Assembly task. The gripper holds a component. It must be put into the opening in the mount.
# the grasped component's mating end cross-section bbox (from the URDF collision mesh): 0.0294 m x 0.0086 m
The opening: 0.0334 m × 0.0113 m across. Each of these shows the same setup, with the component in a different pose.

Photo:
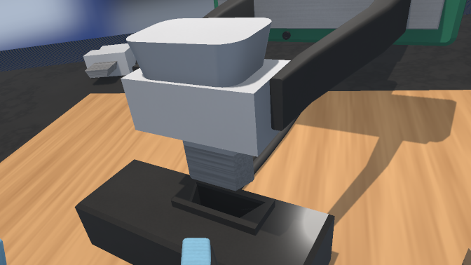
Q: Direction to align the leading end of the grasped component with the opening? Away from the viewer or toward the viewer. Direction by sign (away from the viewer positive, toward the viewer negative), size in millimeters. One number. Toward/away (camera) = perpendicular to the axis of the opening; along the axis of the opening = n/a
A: 0
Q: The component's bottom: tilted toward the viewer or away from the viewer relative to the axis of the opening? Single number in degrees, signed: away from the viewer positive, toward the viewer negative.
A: 0.0
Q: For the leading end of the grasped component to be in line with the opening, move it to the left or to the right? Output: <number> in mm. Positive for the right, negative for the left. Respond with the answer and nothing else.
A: 0
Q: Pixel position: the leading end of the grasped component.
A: (217, 178)
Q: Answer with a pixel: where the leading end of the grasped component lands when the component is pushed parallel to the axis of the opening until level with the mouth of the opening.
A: (221, 200)
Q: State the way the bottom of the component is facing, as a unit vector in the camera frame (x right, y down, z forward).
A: [0.15, 0.81, 0.56]

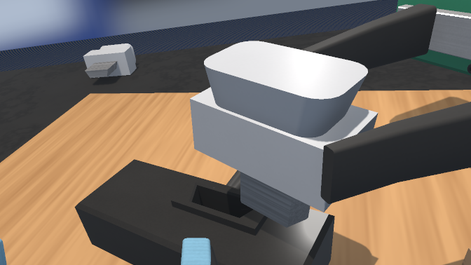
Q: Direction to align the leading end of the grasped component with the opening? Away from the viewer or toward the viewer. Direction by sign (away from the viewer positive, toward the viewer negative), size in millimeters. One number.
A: 10
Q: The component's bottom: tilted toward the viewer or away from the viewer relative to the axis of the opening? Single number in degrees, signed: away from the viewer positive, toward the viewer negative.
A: 3.6
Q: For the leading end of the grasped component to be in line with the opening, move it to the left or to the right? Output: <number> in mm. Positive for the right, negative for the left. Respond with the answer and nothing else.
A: -19
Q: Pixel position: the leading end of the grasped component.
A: (269, 209)
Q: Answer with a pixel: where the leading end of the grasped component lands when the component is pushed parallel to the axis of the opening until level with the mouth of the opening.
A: (269, 212)
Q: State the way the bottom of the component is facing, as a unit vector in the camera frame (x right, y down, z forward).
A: [0.07, 0.78, 0.62]

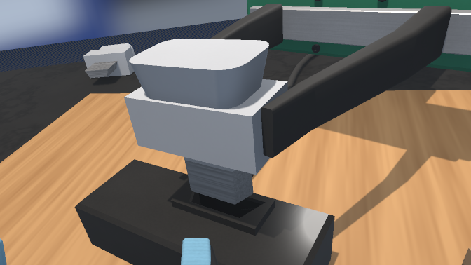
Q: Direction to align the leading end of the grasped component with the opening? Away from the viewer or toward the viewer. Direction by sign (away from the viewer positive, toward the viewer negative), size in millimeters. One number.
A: 0
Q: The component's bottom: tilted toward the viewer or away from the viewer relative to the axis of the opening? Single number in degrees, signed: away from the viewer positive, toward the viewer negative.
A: -0.1
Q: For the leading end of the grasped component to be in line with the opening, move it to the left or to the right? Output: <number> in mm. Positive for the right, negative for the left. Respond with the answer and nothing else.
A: 1
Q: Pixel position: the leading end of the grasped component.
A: (218, 192)
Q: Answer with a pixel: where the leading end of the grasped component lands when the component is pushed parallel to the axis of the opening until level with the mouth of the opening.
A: (219, 199)
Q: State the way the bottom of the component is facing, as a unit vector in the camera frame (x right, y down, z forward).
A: [0.15, 0.81, 0.56]

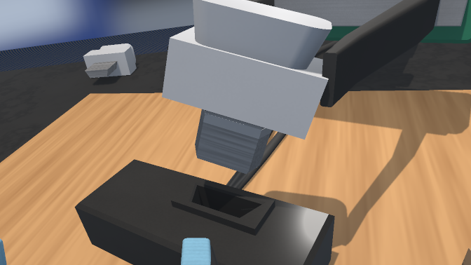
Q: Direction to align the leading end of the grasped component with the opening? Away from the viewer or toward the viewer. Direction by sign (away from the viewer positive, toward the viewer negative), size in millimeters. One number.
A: -6
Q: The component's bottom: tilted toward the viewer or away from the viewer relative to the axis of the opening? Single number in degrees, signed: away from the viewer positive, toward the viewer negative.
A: -1.3
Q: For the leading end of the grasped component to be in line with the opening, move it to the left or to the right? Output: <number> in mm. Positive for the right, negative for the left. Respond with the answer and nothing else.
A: -3
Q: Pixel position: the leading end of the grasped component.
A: (223, 161)
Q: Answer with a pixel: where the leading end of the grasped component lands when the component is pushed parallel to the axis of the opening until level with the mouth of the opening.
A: (227, 191)
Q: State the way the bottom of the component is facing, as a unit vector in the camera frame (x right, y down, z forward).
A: [-0.18, 0.83, 0.53]

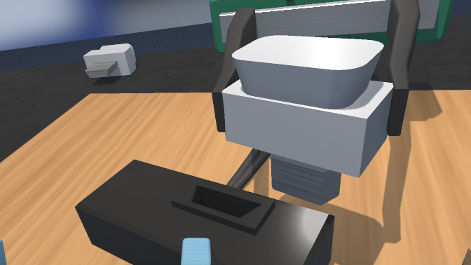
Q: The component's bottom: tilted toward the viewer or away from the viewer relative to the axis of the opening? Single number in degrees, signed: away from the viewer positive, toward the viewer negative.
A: 0.0
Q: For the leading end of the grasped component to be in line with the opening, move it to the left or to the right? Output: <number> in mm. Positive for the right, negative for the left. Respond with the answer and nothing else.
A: -34
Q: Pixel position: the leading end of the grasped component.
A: (300, 191)
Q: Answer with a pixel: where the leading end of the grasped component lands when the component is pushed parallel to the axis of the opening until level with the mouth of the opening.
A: (300, 192)
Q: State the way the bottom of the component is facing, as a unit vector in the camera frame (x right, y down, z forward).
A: [0.15, 0.81, 0.56]

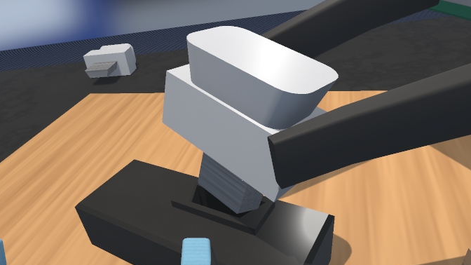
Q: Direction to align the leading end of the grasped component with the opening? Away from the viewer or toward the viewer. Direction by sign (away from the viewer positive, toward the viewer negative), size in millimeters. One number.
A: 4
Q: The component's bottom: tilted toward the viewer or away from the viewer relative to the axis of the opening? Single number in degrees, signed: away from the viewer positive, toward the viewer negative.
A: 6.7
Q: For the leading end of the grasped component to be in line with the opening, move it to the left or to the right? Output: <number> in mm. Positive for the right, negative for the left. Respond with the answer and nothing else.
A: -1
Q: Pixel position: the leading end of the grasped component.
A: (223, 193)
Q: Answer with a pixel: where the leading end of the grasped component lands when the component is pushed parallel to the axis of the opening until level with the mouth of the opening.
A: (225, 205)
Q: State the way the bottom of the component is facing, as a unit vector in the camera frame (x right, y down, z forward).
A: [-0.13, 0.75, 0.64]

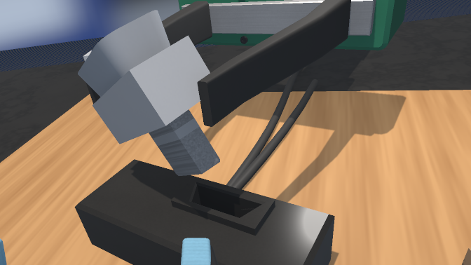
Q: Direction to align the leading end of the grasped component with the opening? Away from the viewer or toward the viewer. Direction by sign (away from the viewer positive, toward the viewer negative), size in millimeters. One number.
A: -7
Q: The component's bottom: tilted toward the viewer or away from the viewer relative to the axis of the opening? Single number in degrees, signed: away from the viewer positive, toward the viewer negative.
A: -18.5
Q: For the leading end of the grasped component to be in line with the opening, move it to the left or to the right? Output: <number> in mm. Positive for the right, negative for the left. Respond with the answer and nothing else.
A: 8
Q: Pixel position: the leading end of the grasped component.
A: (196, 169)
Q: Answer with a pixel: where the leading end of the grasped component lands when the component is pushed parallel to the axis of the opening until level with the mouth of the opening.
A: (200, 192)
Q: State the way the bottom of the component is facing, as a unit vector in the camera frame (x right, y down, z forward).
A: [0.53, 0.81, 0.24]

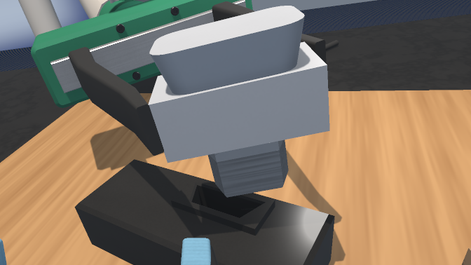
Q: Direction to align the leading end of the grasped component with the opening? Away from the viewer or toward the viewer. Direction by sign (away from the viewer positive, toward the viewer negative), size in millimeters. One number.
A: 8
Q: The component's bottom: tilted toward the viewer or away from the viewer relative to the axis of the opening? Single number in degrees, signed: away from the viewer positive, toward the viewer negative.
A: -1.7
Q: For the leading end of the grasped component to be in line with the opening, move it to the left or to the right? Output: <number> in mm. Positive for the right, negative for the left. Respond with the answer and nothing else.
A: -14
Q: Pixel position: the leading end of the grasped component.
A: (253, 186)
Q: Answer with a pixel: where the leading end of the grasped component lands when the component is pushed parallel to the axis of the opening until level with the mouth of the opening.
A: (254, 209)
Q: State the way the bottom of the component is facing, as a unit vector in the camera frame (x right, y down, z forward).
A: [0.23, 0.82, 0.53]
